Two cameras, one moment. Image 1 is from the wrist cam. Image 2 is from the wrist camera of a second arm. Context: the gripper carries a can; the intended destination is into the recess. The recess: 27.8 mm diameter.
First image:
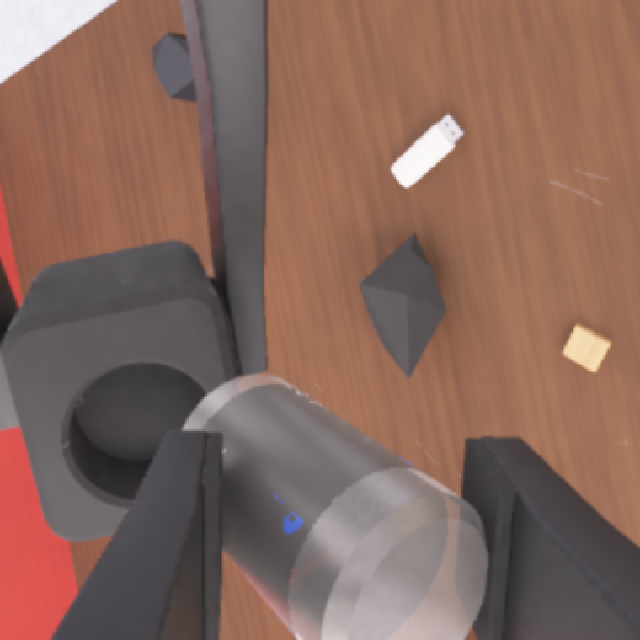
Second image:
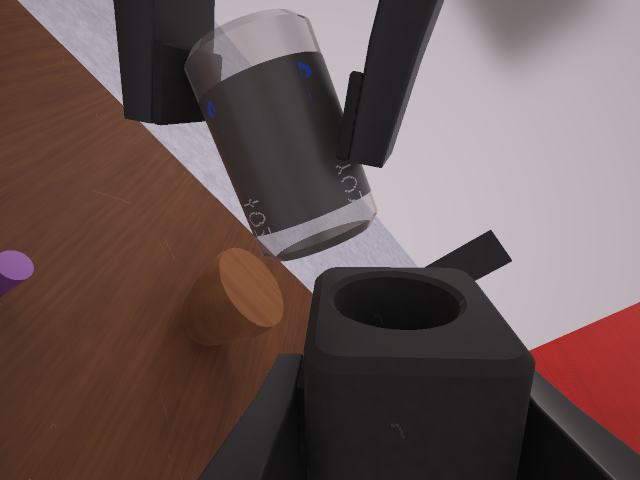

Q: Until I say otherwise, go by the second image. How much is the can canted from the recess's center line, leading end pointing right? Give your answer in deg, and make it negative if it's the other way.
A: 21
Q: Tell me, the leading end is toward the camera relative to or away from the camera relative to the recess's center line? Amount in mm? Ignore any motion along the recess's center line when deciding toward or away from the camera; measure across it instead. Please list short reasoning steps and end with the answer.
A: The second image: leading end at (322, 239), recess at (395, 295)
The first image: leading end at (238, 443), recess at (144, 435)
Let g be the gap along the axis, d the offset away from the second image's camera, and s the offset to the right in the second image
s ≈ -16.0 mm
In the second image it looks 10.7 mm out along the axis: 0.91 g + 0.42 d + 0.04 s = 10.7
In the first image it looks 2.5 mm out along the axis: 0.45 g + 0.89 d + 0.1 s = 2.5
Solving: g = 13.5 mm, d = -2.2 mm
Answer: toward, 2.2 mm
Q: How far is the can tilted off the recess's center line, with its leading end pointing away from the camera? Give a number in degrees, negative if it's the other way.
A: -5
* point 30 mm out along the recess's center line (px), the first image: (148, 533)
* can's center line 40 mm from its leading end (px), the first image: (406, 592)
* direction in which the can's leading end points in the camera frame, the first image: [-0.48, -0.20, 0.86]
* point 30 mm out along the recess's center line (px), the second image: (402, 160)
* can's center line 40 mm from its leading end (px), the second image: (249, 52)
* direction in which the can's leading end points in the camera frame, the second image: [0.36, 0.92, 0.17]
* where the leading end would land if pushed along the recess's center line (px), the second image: (323, 297)
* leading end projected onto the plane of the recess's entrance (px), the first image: (227, 408)
